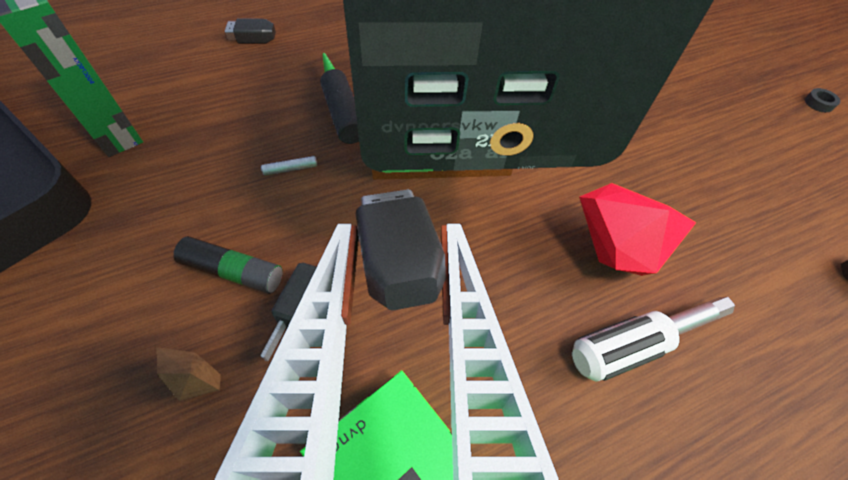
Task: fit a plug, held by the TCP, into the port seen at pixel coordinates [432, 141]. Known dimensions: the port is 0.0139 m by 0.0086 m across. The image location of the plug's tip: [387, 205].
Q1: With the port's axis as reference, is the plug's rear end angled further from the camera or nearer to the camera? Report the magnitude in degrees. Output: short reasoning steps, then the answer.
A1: If it were straight, the plug would be seen about 52° from end-on
It's seen about 33° from end-on
Its rear end leans 52 - 33 = 19° nearer to the camera, so its leading end points further from the camera
So: nearer, 19°
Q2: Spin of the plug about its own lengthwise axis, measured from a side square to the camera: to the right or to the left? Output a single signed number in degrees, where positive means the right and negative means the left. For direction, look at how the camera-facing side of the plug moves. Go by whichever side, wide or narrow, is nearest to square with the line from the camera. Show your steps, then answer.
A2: Across its leading end, its midline runs from [361, 209] to [412, 201]
Square to the camera, that would run from [362, 212] to [412, 199]
So it's rolled about 7° to the right
So: 7
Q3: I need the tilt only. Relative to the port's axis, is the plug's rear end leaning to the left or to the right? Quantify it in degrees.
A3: right, 9°
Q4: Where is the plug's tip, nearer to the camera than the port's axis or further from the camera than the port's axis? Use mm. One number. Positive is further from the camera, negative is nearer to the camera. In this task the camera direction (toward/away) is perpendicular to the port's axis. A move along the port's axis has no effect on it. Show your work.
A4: Leading end at [387, 205], port at [432, 141]
Gap along the axis ≈ 19.6 mm
Pushed straight in, it lands at [385, 150]
Its miss has a component of 5.6 px further from the camera
Scale that way ≈ 2.61 px/mm
Offset = 5.6 / 2.61 = 2.1 mm
So: 2.1
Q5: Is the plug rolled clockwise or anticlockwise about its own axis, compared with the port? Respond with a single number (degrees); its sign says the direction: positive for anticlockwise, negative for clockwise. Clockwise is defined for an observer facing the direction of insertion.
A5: 2
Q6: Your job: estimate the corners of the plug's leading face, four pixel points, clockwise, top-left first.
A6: [359, 196], [411, 188], [413, 214], [363, 222]
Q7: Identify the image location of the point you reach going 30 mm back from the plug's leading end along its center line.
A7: [408, 284]
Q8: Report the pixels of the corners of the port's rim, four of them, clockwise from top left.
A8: [407, 130], [458, 129], [455, 152], [407, 153]
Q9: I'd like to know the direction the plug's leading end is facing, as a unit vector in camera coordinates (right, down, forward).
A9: [-0.21, -0.59, 0.78]
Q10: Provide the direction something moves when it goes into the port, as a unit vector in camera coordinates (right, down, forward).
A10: [-0.07, -0.84, 0.55]
